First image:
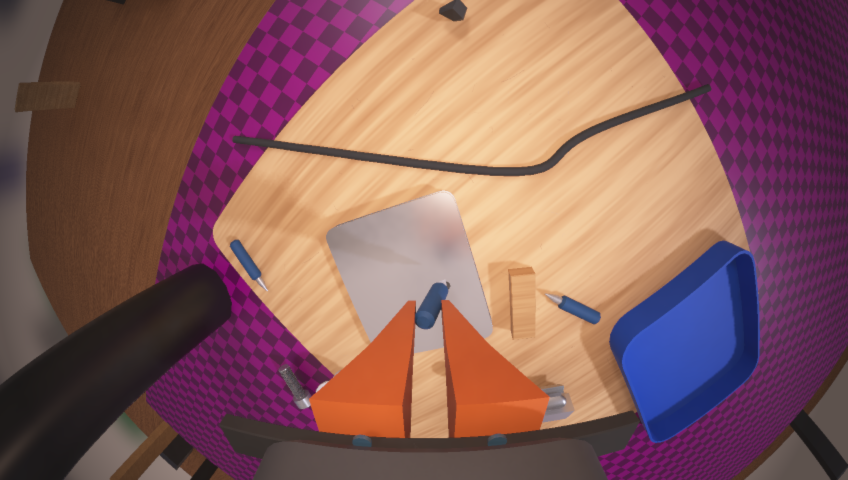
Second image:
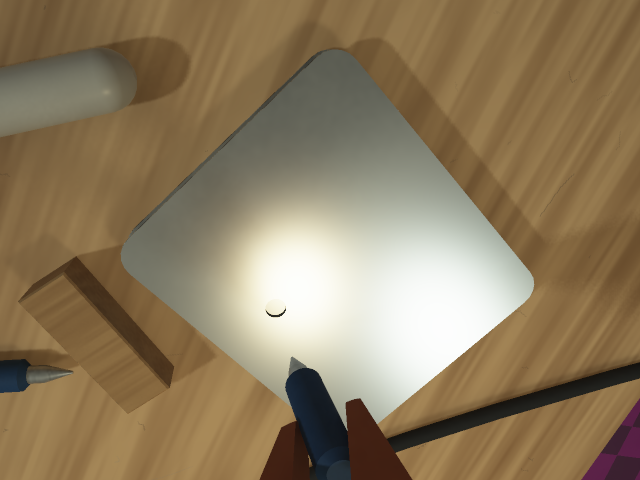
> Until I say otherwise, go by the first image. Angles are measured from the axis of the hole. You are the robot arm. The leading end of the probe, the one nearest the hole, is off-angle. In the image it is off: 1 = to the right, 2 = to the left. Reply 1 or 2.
1
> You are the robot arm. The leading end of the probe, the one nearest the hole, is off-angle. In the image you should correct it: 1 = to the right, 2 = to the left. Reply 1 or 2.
2
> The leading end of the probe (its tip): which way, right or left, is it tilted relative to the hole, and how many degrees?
Right, 7°
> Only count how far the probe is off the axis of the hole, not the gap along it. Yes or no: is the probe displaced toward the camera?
Yes
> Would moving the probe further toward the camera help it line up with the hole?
No
